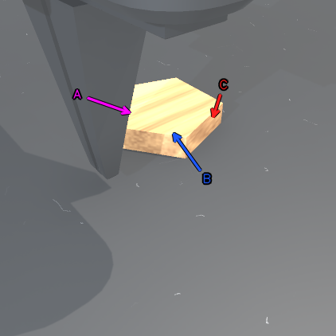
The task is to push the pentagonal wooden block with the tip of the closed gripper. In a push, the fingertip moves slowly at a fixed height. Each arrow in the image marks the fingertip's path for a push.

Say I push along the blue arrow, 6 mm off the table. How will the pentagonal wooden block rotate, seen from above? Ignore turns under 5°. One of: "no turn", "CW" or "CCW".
no turn
